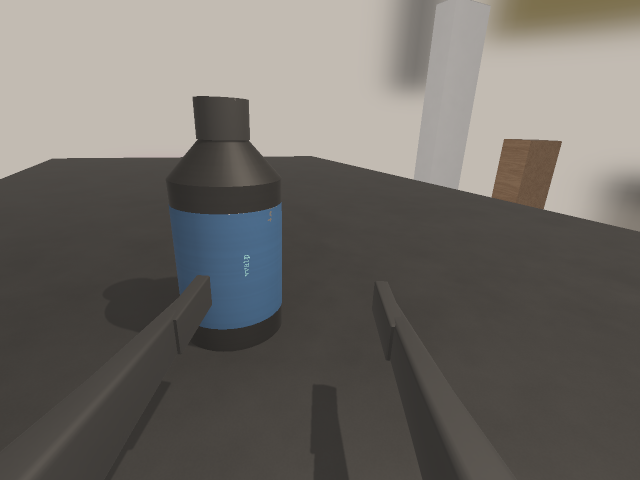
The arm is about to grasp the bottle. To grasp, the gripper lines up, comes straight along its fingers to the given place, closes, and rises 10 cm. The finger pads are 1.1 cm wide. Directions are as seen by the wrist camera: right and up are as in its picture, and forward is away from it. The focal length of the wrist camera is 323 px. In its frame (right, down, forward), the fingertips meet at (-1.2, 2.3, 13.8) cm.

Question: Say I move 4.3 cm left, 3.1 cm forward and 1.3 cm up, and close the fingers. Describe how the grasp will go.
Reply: A finger catches its edge, and pushes it aside.

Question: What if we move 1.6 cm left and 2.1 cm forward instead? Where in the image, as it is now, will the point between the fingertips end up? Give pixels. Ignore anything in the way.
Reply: (264, 286)

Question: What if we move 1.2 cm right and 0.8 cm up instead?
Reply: (319, 274)
